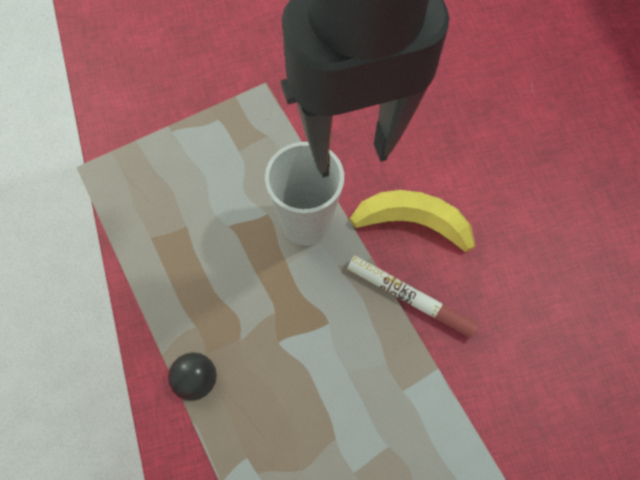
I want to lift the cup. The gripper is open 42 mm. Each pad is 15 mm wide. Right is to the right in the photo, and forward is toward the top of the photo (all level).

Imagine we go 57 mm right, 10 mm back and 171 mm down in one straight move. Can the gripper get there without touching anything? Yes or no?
Yes
